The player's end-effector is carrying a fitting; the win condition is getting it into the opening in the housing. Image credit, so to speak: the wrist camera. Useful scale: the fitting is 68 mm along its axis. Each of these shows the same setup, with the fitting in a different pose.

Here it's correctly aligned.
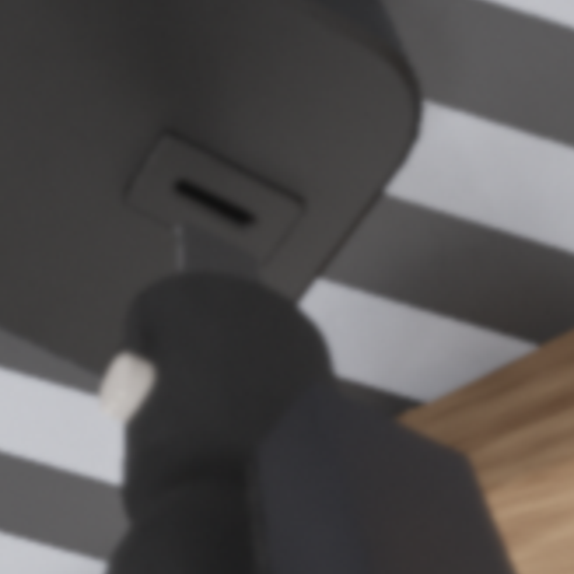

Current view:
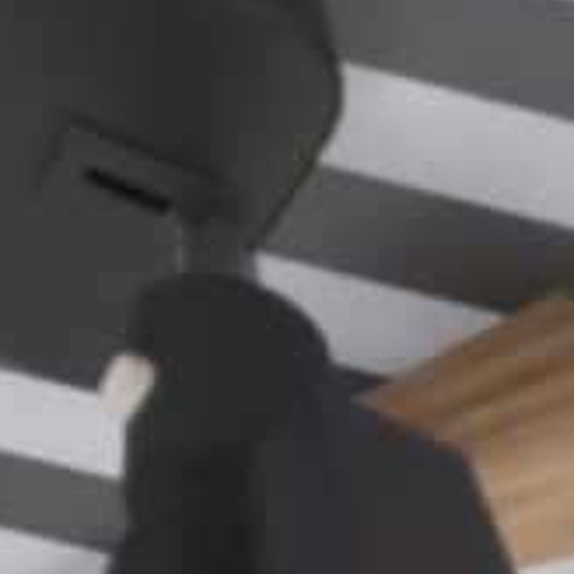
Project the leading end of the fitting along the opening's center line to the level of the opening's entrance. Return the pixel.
[217, 238]
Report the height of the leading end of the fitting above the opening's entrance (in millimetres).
1 mm

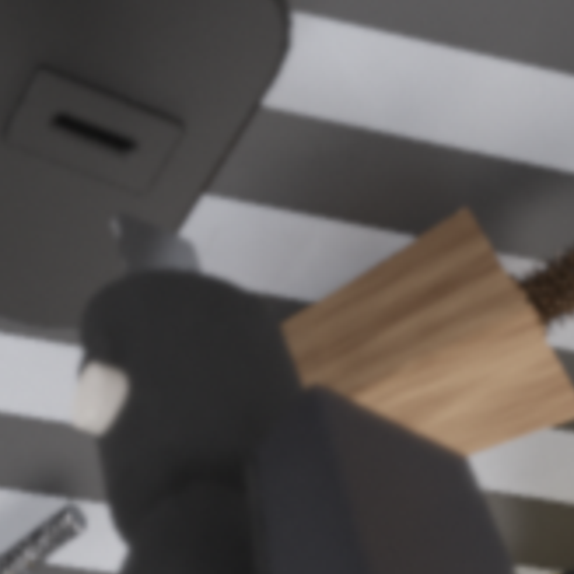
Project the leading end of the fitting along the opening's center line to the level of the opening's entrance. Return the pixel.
[140, 172]
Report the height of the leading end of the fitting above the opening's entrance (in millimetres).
11 mm

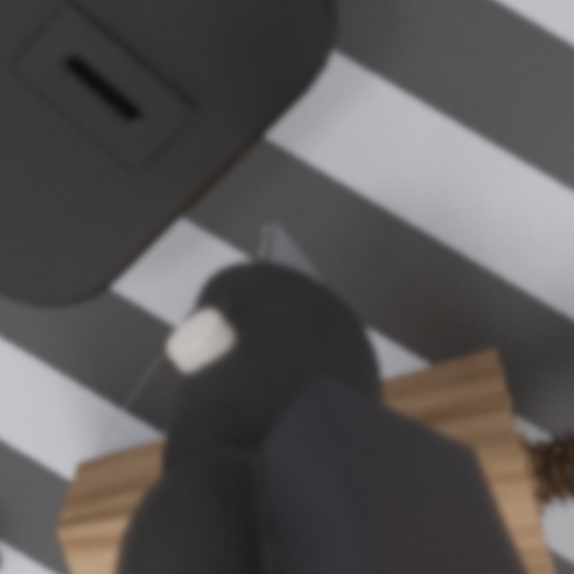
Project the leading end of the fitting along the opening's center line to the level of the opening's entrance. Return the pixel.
[295, 246]
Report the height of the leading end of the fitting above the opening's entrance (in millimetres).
2 mm

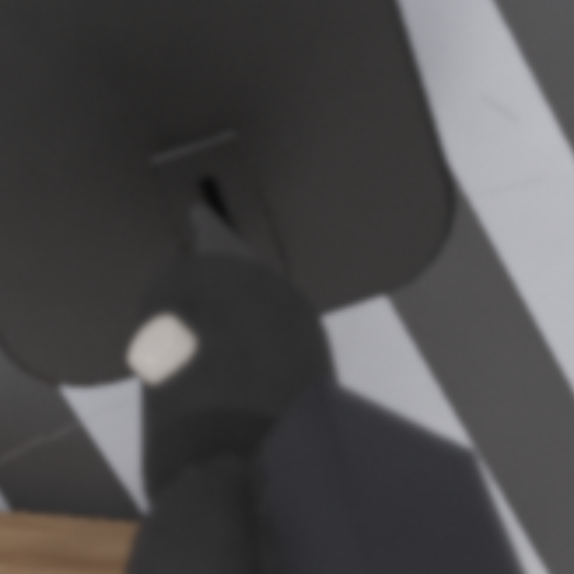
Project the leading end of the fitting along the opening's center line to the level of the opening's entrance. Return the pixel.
[221, 219]
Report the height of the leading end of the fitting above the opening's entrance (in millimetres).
4 mm

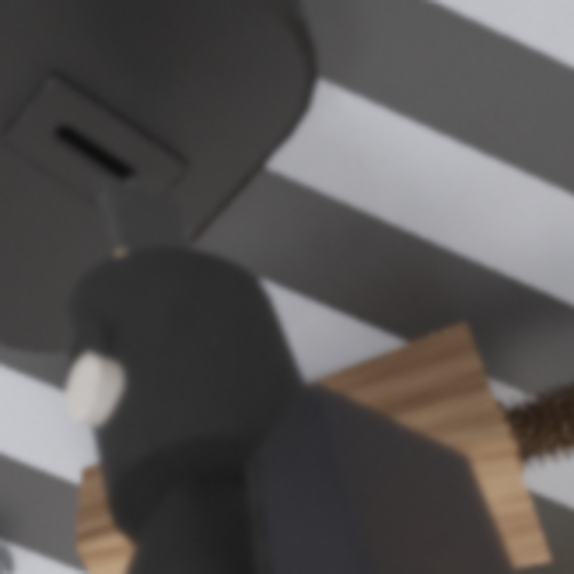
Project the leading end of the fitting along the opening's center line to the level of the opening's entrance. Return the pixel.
[137, 160]
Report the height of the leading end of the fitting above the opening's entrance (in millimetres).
7 mm

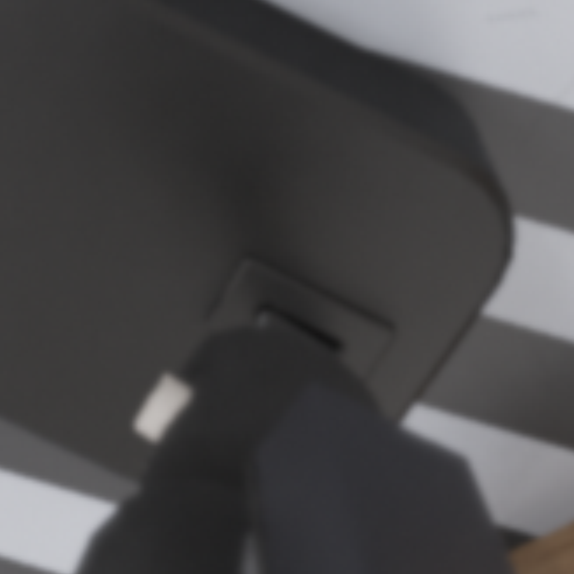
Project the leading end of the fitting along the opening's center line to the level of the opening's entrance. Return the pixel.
[300, 332]
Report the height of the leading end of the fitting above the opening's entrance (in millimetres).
1 mm
